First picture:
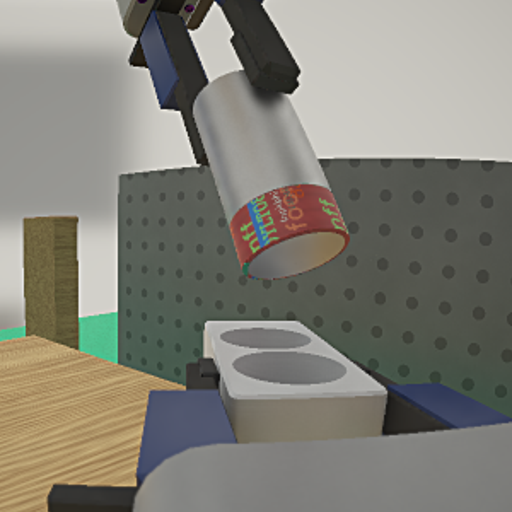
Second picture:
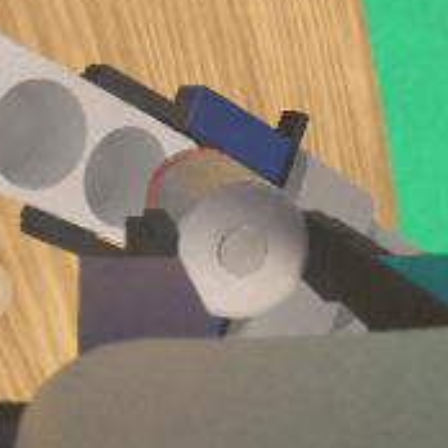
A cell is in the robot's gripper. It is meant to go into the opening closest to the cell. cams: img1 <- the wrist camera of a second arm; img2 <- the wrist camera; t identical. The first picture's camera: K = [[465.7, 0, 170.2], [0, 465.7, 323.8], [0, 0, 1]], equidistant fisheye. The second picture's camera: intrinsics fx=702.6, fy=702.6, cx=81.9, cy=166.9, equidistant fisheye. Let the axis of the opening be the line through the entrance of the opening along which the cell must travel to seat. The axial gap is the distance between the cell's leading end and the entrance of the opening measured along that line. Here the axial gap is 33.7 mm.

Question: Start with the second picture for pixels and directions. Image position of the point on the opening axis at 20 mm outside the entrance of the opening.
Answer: x=163, y=187
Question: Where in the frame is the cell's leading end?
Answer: x=197, y=200
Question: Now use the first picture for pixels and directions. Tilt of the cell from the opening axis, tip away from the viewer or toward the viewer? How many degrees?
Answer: 24 degrees toward
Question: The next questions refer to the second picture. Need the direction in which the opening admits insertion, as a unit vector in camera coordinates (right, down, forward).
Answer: [-0.51, -0.14, 0.85]
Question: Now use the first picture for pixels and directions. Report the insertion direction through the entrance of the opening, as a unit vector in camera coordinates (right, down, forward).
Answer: [0.00, 0.98, 0.20]
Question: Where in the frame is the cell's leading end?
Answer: x=297, y=257
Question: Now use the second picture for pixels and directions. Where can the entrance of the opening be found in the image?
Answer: x=127, y=177
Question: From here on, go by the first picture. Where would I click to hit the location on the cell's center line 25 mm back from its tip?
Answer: x=271, y=185
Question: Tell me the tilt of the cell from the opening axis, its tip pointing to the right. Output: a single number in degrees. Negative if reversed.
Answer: 19
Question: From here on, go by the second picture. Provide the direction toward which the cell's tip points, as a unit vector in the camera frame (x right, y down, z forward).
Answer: [0.00, -0.14, 0.99]
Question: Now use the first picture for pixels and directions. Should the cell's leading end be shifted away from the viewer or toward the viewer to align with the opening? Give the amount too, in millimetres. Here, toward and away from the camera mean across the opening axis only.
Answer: 3.9 mm away
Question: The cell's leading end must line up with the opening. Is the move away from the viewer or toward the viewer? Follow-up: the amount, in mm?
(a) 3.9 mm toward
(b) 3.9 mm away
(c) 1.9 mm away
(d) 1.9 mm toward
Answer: b
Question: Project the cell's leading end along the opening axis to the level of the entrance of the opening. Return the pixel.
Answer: x=291, y=369
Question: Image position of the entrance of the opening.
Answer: x=289, y=366
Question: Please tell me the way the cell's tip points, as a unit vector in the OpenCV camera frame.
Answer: [0.21, 0.94, -0.28]
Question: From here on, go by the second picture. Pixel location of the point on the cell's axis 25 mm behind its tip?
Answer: x=212, y=217
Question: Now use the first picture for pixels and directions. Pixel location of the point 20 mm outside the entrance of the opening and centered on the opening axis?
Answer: x=293, y=302
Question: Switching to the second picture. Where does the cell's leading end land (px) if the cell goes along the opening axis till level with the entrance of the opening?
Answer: x=135, y=183
